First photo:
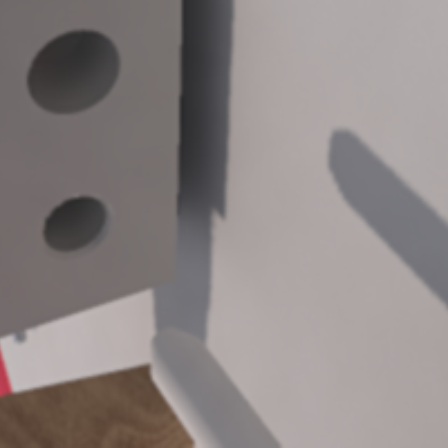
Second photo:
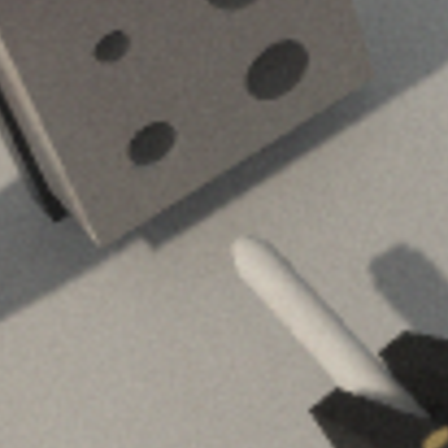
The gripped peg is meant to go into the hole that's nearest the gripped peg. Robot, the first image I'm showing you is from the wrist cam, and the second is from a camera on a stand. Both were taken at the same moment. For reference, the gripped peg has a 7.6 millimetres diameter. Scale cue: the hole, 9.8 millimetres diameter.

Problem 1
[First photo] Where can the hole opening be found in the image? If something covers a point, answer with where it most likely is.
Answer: x=76, y=226
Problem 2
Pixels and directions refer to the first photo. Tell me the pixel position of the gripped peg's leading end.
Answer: x=164, y=341
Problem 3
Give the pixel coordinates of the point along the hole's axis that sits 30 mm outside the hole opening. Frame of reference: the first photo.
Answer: x=152, y=343
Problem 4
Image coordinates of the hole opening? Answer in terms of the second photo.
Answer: x=154, y=145
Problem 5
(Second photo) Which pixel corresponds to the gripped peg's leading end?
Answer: x=242, y=244
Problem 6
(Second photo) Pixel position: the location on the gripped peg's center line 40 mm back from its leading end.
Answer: x=369, y=384
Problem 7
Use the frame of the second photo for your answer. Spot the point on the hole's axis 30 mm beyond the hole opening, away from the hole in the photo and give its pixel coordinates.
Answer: x=239, y=237
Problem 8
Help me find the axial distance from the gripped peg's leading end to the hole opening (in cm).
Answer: 3.04 cm
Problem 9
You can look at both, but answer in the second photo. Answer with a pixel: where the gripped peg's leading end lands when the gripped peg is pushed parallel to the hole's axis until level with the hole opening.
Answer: x=156, y=151
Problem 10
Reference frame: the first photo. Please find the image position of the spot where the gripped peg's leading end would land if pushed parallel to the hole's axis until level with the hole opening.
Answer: x=87, y=224
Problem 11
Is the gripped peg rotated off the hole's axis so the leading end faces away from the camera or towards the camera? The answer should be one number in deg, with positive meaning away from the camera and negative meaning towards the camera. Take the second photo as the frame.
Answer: -1.6
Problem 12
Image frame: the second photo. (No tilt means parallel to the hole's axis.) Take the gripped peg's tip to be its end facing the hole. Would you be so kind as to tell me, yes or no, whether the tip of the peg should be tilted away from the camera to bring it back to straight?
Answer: Yes
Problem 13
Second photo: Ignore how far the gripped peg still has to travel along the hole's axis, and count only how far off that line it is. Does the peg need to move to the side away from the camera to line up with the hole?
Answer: No
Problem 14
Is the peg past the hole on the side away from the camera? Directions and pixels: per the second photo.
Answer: Yes
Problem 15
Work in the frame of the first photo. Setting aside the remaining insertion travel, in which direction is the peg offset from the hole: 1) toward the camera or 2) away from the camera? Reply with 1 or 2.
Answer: 2
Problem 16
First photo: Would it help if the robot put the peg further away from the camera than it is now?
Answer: No
